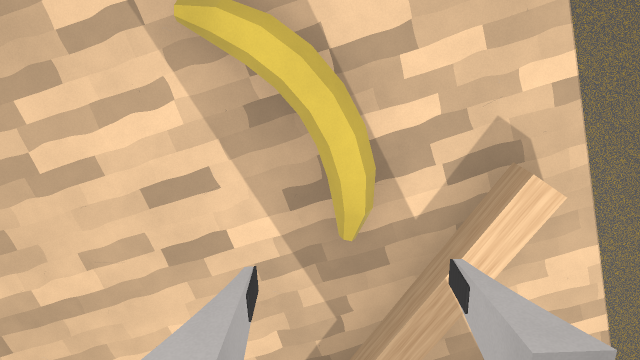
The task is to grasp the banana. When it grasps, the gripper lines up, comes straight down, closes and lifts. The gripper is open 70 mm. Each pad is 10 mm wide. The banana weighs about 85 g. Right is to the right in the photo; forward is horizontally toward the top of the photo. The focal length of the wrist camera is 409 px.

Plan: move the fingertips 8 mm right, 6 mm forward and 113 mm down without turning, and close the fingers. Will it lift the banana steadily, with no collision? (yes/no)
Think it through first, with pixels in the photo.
Open fingertips: (294, 170) and (406, 166)
Their height above the table: 8 mm
Way in: clear.
The fingers overlap it by 18 mm from their tips.
Width at the pads: 31 mm
Once gripped, the pads press on it about 10° from head-on.
Weight: about 85 g
Center of mass: (308, 108), 46 mm horizontally from the middle of where it's gripped
The pads can hold that.
Answer: yes
